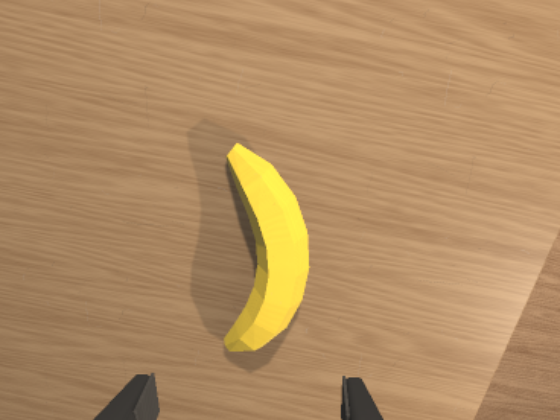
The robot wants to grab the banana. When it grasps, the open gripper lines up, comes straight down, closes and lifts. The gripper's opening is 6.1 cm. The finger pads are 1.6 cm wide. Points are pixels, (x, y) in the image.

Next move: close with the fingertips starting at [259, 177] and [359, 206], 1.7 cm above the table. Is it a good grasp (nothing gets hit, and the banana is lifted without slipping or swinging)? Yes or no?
No
